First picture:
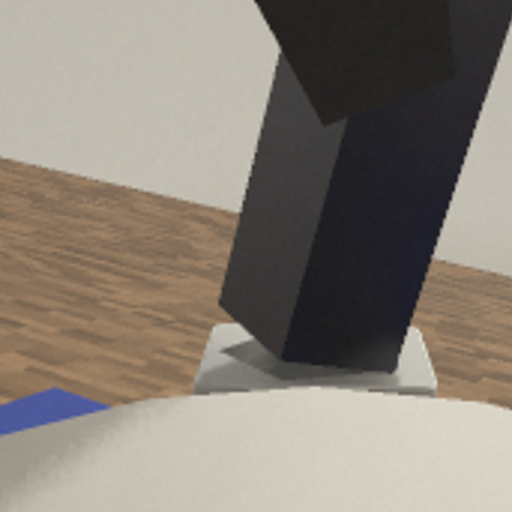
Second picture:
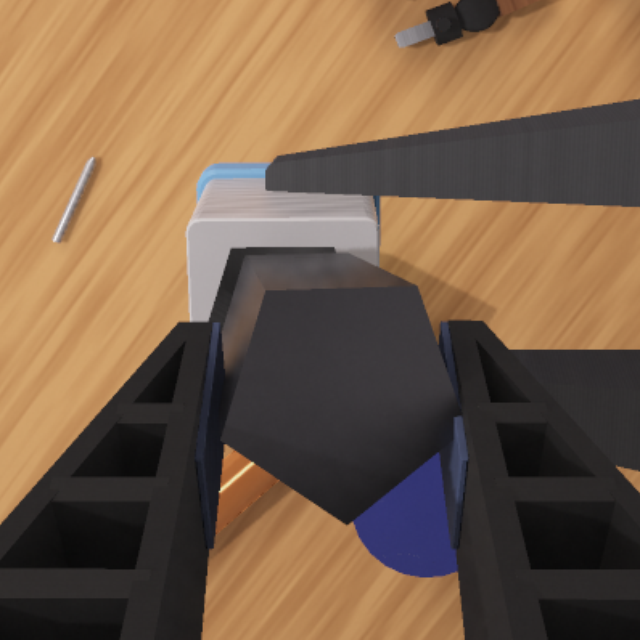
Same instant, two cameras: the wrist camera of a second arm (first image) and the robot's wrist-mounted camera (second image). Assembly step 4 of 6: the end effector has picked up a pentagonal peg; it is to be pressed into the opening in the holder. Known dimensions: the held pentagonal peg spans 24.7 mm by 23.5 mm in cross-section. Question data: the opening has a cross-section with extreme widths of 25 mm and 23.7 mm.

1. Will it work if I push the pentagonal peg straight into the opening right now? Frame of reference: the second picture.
Not yet. Swing the pentagonal peg's tail end 6° left and 15° away from the camera, pivoting on its leading end. Move the pentagonal peg 2 mm left. Then push it straight in.

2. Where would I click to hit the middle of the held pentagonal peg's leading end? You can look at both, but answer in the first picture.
(314, 329)

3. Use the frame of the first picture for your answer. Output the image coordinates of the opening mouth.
(316, 351)

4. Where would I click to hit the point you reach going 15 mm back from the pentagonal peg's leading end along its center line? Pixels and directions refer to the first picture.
(345, 223)

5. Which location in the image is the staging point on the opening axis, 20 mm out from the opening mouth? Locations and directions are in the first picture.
(317, 202)

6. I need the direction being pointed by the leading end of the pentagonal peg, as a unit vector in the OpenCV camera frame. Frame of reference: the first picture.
[-0.27, 0.87, 0.42]

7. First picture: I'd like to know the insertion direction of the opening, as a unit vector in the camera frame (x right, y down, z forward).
[-0.01, 0.95, 0.32]

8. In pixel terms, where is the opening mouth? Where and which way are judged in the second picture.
(283, 313)

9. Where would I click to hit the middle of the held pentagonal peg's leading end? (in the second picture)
(298, 324)

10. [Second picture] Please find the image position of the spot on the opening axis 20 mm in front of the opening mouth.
(278, 371)

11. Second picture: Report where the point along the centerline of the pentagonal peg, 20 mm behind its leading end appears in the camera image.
(312, 346)

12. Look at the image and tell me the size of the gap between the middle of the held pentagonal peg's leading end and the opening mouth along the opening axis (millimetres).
4 mm

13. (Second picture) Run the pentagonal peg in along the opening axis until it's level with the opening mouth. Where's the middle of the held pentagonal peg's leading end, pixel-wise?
(298, 315)

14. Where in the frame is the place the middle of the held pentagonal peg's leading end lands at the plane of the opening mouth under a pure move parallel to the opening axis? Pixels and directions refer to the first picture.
(314, 356)
